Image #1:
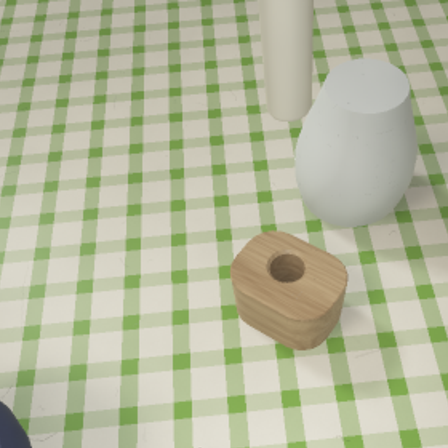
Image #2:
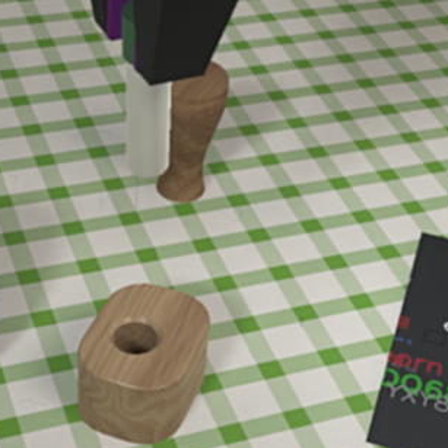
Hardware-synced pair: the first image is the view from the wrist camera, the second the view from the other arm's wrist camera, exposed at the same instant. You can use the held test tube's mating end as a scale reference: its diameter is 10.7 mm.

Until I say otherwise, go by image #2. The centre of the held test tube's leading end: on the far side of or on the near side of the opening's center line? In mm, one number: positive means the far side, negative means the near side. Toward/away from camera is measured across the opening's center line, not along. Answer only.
0.4
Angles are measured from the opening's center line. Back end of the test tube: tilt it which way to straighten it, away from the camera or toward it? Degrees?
Away from the camera, 3°
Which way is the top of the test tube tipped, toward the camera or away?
toward
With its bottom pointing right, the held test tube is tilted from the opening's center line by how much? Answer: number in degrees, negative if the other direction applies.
1
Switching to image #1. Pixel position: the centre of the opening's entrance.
[287, 266]
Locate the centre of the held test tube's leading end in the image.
[289, 108]
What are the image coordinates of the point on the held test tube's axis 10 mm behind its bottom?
[287, 62]
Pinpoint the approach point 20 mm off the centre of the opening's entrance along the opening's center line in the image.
[287, 226]
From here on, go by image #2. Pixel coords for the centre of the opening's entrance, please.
[135, 335]
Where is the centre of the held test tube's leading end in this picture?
[147, 166]
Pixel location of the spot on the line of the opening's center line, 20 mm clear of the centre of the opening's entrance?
[138, 282]
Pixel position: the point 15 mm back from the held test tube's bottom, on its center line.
[148, 119]
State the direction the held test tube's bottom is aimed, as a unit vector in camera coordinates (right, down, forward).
[-0.06, 0.77, 0.64]
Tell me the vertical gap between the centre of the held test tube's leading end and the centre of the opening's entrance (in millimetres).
59.4 mm
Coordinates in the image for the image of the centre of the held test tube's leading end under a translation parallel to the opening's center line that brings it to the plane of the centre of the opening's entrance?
[138, 334]
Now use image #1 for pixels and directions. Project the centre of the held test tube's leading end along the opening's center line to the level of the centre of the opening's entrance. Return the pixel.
[287, 268]
